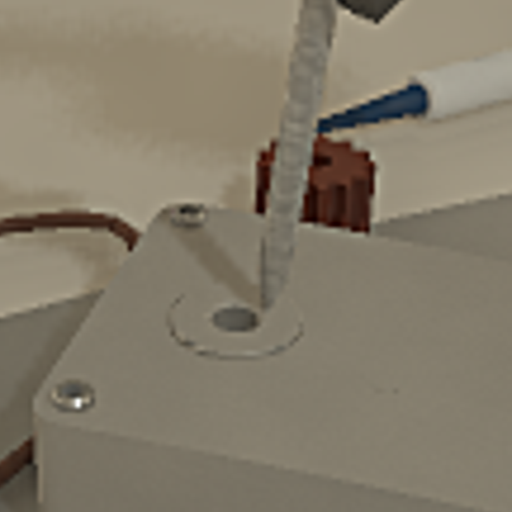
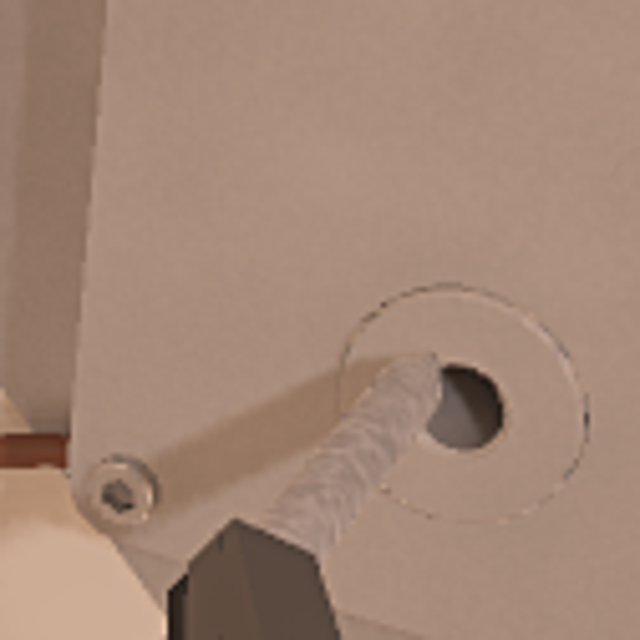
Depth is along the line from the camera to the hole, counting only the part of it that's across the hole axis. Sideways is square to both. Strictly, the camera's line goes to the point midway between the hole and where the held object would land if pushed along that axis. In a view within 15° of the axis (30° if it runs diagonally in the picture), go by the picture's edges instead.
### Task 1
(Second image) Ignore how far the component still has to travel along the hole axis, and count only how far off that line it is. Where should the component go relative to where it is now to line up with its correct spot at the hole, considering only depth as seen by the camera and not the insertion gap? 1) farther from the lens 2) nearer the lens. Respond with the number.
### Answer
1
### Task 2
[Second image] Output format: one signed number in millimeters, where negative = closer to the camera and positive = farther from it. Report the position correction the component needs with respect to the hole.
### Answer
3
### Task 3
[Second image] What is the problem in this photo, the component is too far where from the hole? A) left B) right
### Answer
A
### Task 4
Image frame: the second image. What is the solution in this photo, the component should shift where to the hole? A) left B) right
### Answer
B
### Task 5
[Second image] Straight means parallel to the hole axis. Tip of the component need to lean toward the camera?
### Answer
Yes
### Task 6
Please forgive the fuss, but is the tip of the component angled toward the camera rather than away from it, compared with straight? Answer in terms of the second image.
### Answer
No
